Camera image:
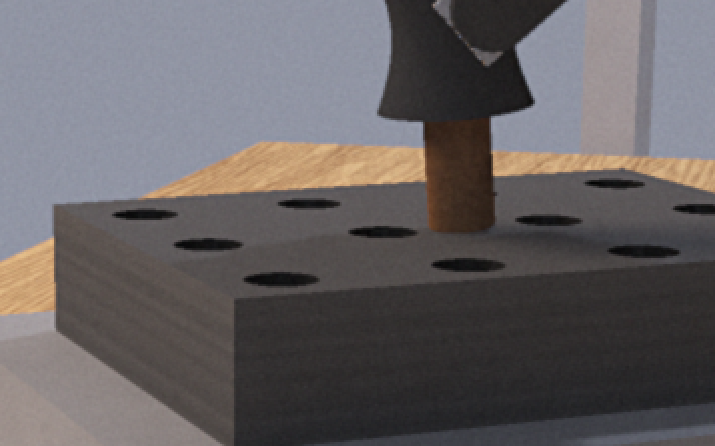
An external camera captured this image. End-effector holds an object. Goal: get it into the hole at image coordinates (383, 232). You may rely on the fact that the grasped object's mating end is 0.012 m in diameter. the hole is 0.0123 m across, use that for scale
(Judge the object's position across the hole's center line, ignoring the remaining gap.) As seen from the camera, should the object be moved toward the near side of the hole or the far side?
near
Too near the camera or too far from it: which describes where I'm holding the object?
Too far from it.
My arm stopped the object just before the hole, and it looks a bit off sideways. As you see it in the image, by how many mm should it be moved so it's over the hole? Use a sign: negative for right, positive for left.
+13.9 mm
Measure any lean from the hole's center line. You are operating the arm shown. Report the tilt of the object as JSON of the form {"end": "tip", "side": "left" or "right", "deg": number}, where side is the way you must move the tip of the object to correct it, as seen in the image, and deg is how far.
{"end": "tip", "side": "left", "deg": 5}
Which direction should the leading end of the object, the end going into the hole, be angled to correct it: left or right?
left
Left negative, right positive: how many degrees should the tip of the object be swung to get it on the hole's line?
-5°
